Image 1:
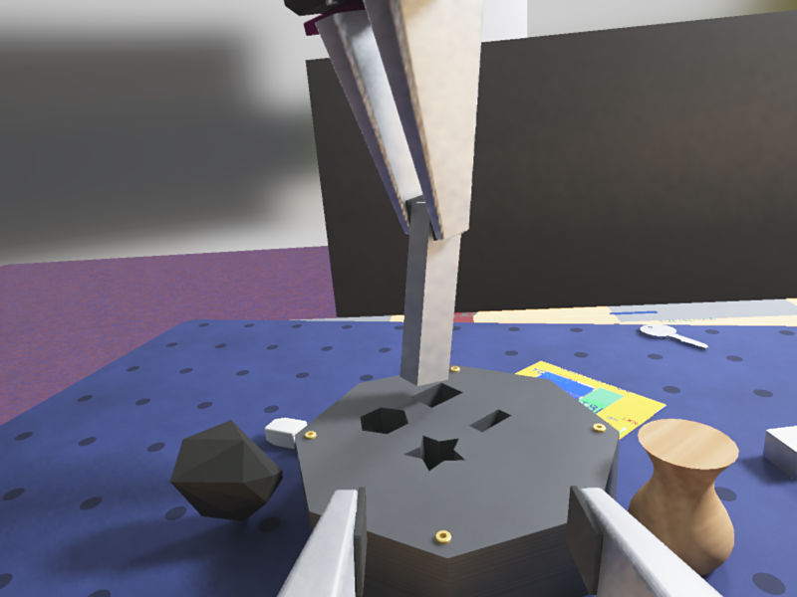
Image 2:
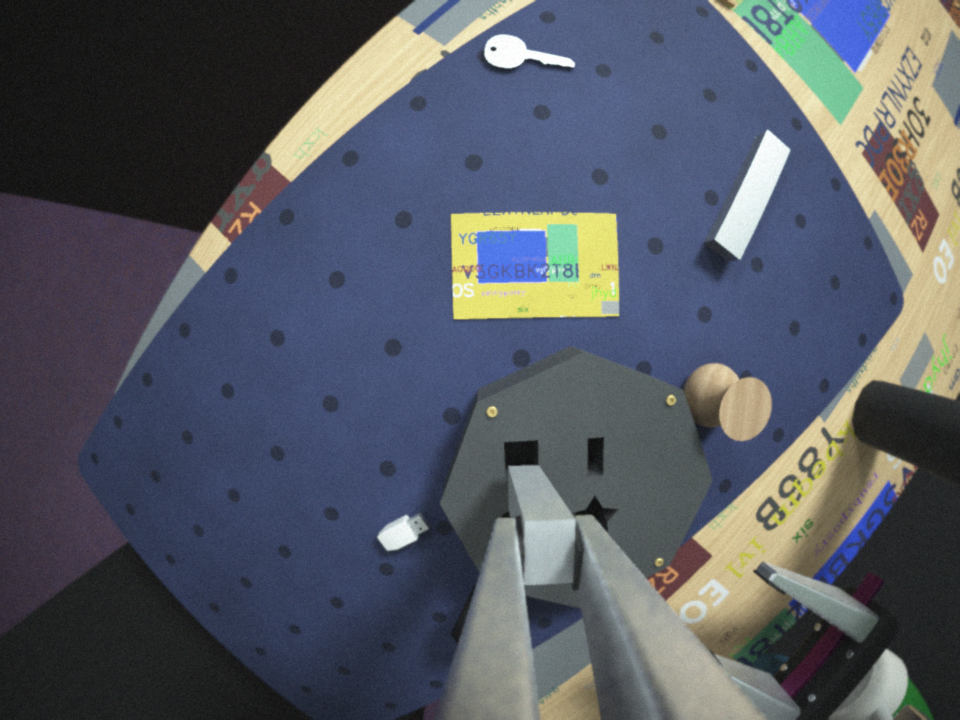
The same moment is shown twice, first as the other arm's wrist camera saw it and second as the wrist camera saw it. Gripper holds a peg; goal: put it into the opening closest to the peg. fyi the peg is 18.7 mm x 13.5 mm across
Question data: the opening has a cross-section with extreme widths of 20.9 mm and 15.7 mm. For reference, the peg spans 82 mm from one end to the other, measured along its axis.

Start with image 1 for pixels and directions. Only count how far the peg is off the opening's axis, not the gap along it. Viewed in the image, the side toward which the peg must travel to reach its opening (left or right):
Right
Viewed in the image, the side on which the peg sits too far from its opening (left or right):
Left
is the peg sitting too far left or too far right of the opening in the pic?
too far left
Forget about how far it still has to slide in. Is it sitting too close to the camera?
Yes
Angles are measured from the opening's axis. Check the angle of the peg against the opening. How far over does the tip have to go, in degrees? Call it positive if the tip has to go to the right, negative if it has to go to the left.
+8°
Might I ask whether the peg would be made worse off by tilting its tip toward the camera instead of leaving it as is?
Yes
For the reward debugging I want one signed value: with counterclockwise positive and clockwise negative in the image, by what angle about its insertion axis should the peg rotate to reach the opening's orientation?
2°
